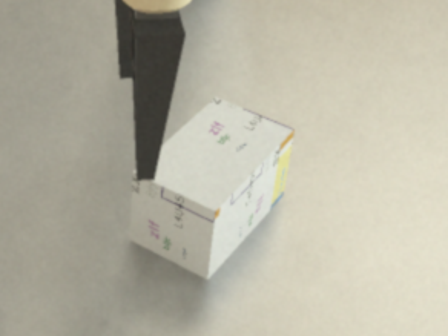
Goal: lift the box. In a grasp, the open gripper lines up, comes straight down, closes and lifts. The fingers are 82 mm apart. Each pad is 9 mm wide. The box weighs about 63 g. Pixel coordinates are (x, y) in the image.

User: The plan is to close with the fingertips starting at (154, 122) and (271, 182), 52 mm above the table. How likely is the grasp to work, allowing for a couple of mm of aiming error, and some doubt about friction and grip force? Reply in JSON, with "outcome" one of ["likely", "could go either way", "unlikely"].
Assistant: {"outcome": "could go either way"}
